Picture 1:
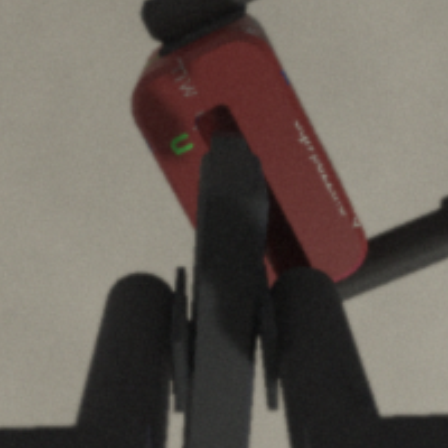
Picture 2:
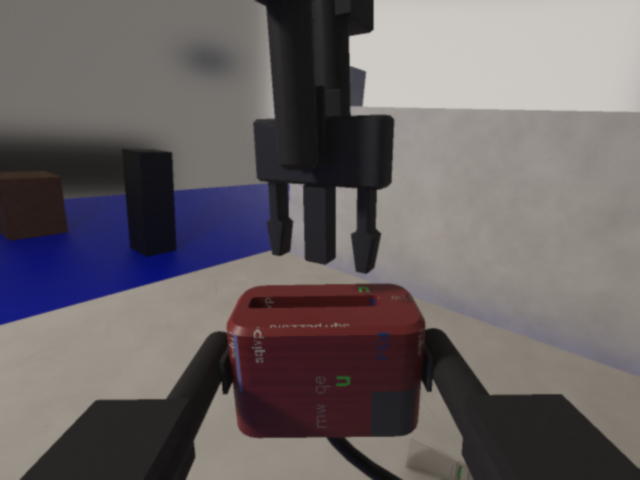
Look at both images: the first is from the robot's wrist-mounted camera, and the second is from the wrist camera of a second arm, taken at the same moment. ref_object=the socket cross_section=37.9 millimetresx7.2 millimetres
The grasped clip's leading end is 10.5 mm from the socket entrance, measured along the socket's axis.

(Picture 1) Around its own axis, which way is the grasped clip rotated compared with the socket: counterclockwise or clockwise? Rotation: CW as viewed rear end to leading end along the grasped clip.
clockwise

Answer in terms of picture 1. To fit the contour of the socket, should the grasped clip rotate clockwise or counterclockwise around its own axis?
counterclockwise

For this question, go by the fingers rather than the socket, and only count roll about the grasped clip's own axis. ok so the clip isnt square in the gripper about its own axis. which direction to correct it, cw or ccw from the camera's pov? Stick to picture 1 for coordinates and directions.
ccw

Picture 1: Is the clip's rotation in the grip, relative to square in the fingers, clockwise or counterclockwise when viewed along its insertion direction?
Clockwise

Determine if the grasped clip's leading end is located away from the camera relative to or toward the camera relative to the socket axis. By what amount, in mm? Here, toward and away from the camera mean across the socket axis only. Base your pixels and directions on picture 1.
away, 0.4 mm
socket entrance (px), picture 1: [254, 195]
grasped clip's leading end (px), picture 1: [222, 221]
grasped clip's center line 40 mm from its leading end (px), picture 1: [223, 338]
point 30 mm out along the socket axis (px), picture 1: [263, 263]
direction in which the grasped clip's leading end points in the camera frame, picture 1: [0.02, -0.18, 0.98]
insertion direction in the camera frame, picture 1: [0.02, -0.19, 0.98]
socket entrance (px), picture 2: [314, 301]
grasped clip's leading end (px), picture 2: [320, 260]
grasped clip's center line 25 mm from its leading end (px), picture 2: [319, 176]
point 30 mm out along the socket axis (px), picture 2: [311, 200]
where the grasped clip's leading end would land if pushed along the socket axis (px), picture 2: [321, 292]
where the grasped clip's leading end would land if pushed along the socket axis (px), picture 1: [221, 200]
